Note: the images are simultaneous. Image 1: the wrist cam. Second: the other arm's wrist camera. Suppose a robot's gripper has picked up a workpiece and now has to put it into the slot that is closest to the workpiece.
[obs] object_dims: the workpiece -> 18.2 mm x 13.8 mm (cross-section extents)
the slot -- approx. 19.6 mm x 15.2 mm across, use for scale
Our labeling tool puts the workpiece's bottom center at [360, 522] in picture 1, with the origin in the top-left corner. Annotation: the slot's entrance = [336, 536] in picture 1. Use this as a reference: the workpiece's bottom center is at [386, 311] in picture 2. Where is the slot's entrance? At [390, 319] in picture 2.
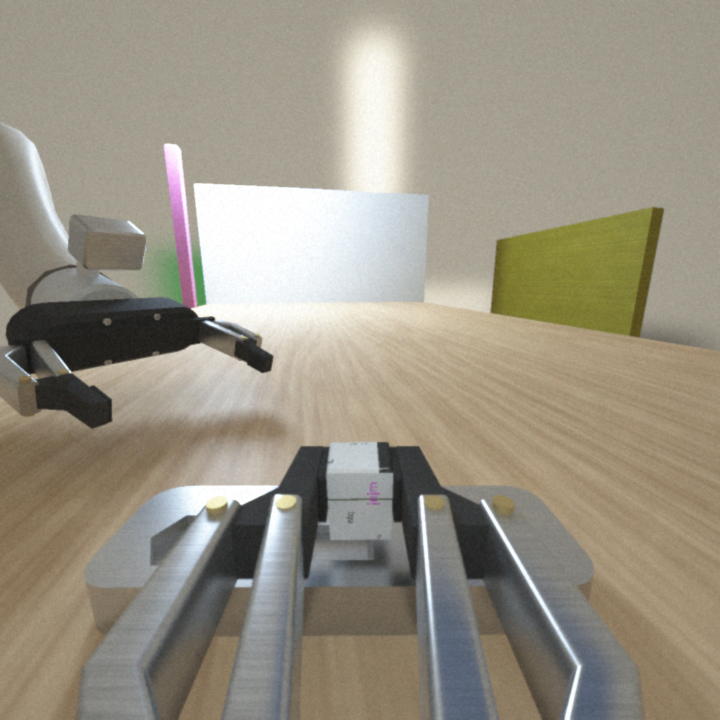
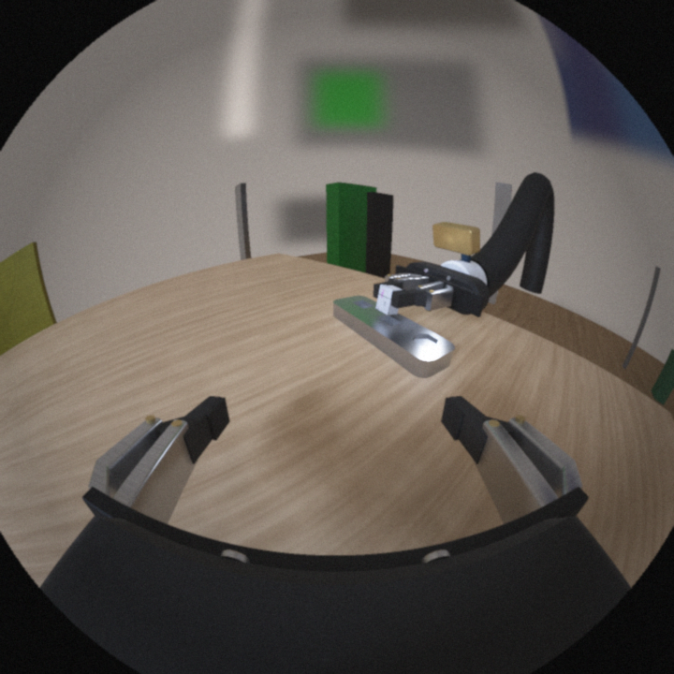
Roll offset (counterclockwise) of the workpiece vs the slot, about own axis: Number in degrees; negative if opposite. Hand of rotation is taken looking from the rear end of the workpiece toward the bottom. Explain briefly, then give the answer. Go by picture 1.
Across its bottom, its midline runs from [334, 523] to [386, 522]
Matched to the slot, that would run from [334, 523] to [386, 522]
So it's rolled about 0°
=> 0
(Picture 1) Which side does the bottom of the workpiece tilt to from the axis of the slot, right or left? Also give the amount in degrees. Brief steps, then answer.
Bottom at [360, 522]
20 mm back along its center line: [359, 472]
If it were straight, that would be at [360, 466]
The difference has a component of 1.0 px left
At about 3.32 px/mm, that's 1.0 / 3.32 = 0.3 mm
Its rear end leans asin(0.3 / 20) = 1° that way, so its bottom points right
=> Right, 1 deg
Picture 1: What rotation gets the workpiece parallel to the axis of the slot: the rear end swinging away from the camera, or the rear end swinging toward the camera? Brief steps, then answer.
If it were straight, the workpiece would be seen about 51° from end-on
It's seen about 43° from end-on
Its rear end leans 51 - 43 = 8° toward the camera, so its bottom points away from the camera
=> Away
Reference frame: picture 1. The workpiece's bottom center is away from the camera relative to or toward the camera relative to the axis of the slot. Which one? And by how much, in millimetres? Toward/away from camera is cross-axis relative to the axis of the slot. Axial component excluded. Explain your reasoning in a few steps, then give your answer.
Picture 1: bottom at [360, 522], slot at [336, 536]
Picture 2: bottom at [386, 311], slot at [390, 319]
Let g be the gap along the axis, d the offset away from picture 1's camera, and s the offset to the right in picture 1
s ≈ 7.6 mm
In picture 1 it looks 3.6 mm out along the axis: 0.76 g + 0.65 d - 0.03 s = 3.6
In picture 2 it looks 7.3 mm out along the axis: 0.91 g - 0.29 d + 0.28 s = 7.3
Solving: g = 5.5 mm, d = -0.6 mm
=> Toward, 0.6 mm
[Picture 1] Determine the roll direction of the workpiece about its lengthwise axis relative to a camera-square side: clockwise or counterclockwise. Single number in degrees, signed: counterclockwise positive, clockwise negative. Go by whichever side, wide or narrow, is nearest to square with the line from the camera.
0
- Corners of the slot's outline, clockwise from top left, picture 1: [309, 520], [366, 520], [367, 555], [302, 555]
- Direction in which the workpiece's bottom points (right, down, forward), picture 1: [0.01, 0.93, 0.37]
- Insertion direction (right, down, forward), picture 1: [0.00, 0.97, 0.23]
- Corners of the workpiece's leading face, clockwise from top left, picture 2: [376, 309], [385, 308], [396, 314], [387, 315]
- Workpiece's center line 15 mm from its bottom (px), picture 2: [389, 297]
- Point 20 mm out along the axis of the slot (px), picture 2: [392, 300]
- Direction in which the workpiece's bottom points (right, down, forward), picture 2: [-0.13, 0.89, 0.44]
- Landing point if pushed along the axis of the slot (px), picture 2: [385, 316]
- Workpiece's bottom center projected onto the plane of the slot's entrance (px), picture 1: [360, 537]
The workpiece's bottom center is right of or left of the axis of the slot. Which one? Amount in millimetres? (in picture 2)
Left, 5.0 mm
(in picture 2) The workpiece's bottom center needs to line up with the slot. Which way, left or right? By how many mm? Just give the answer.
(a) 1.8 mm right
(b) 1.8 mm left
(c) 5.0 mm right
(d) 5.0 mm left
c
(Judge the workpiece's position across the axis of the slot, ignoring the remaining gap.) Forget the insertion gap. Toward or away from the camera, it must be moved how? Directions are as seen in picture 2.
Toward the camera
